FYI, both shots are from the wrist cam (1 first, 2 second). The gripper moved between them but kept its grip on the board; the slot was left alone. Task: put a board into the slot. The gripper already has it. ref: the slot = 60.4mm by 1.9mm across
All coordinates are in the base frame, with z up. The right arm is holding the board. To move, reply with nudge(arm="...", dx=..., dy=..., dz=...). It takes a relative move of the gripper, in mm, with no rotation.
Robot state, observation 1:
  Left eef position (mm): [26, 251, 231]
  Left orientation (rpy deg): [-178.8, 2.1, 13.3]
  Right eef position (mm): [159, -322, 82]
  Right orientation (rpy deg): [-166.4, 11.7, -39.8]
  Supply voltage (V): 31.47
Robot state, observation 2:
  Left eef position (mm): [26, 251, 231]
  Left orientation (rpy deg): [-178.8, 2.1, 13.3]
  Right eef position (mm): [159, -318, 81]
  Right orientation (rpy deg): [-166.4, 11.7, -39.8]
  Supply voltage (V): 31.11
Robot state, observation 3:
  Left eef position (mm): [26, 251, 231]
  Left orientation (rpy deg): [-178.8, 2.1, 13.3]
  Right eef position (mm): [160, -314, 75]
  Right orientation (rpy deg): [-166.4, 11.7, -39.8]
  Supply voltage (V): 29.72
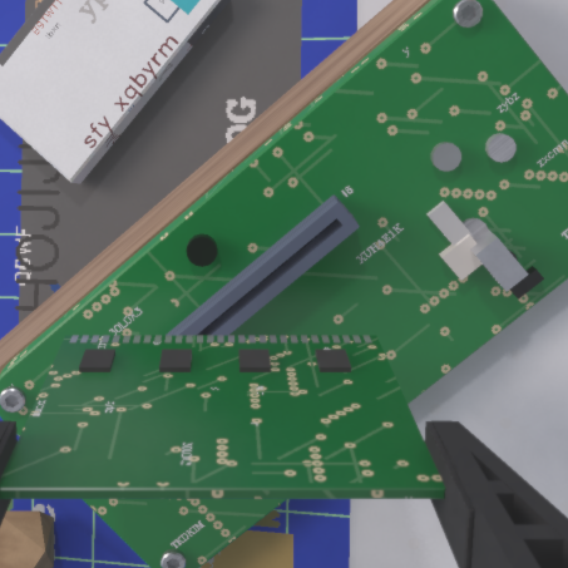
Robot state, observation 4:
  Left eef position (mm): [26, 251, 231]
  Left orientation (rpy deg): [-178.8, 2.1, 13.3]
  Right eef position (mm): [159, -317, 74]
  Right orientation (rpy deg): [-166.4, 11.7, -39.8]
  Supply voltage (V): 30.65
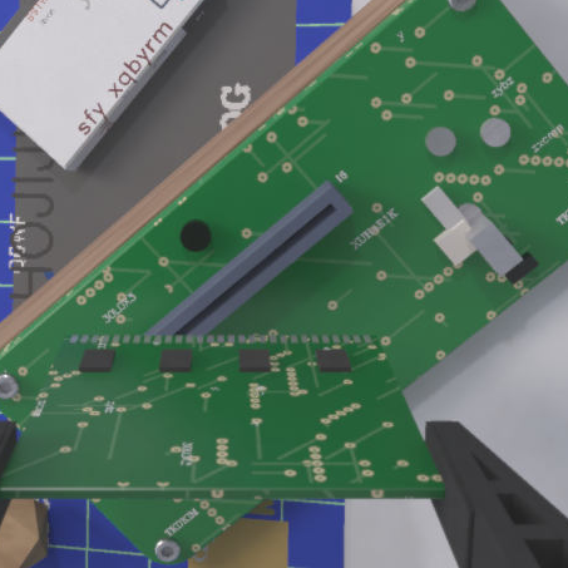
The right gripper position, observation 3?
[160, -314, 75]
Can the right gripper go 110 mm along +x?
nudge(arm="right", dx=110, dy=0, dz=0)
